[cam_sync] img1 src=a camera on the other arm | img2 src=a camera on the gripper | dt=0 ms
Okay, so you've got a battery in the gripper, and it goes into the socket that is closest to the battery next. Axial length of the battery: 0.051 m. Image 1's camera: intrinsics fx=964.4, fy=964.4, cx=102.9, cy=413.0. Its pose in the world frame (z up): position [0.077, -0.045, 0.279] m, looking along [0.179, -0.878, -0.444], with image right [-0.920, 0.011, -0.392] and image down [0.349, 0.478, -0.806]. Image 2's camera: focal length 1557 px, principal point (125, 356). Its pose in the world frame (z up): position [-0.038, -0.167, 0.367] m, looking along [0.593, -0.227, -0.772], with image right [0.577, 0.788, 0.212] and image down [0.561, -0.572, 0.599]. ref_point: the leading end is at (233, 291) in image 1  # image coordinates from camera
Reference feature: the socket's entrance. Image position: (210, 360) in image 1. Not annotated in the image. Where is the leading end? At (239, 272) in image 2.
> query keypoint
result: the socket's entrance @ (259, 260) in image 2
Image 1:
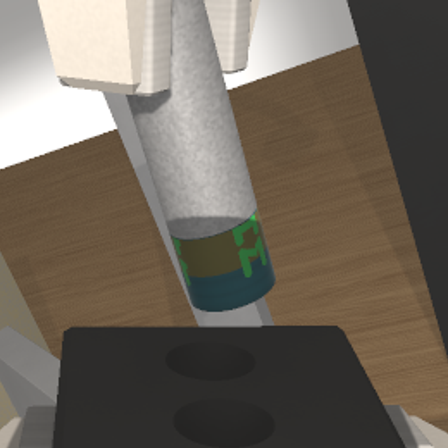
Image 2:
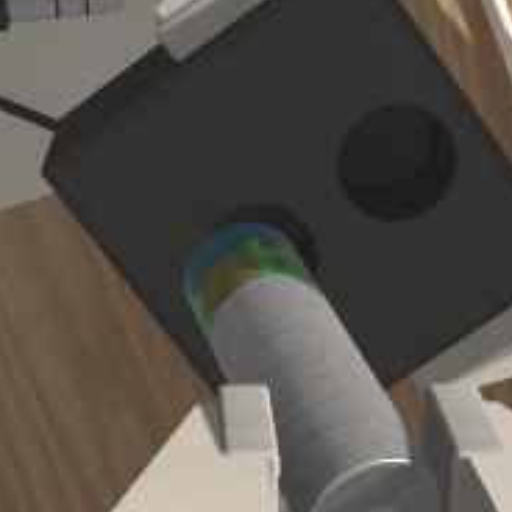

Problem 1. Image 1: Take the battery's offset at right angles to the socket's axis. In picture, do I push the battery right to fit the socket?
No

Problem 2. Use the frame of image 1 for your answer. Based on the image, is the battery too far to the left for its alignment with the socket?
No

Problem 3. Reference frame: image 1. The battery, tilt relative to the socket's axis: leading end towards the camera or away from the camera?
away

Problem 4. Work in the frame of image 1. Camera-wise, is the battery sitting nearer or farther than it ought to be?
farther

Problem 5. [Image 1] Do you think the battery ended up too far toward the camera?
No

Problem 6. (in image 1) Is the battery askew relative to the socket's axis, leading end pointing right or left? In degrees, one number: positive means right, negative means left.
18

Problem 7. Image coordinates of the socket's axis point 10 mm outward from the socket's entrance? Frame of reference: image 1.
(213, 305)

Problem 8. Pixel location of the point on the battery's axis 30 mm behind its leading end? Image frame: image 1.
(182, 115)

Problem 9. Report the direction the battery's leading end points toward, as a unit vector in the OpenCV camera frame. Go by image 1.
[0.32, 0.81, 0.50]

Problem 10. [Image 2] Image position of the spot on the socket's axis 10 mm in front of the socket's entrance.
(263, 282)

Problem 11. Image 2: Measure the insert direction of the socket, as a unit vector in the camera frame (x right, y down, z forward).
[0.03, -0.33, 0.94]

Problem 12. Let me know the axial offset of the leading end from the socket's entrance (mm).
11.9 mm

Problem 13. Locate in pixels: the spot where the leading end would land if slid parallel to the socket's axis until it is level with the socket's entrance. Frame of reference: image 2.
(236, 246)

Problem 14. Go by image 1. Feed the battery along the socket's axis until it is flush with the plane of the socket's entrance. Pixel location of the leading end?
(229, 356)

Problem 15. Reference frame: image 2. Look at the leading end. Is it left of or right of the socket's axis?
left

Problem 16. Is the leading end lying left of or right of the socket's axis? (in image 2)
left
